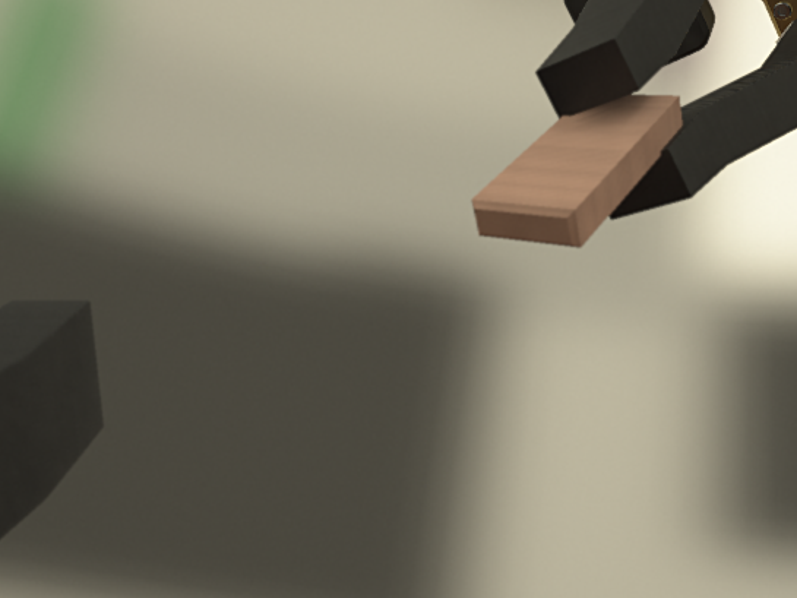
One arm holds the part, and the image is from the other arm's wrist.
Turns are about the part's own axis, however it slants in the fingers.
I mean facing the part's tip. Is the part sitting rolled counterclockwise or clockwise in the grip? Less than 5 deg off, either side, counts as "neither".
Clockwise

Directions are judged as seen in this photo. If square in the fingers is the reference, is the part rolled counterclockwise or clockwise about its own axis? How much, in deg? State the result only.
Clockwise, 21 deg

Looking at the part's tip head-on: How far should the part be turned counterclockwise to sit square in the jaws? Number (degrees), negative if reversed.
+21
